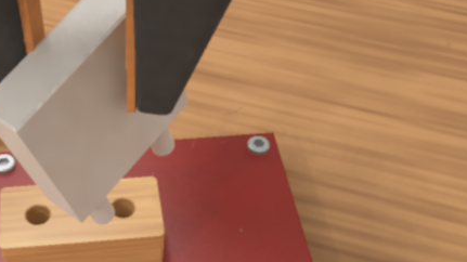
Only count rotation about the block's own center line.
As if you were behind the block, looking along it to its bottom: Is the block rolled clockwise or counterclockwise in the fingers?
clockwise
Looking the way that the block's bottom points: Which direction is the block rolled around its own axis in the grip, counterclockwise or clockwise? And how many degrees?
clockwise, 30°
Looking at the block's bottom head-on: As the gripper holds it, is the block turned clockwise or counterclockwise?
counterclockwise
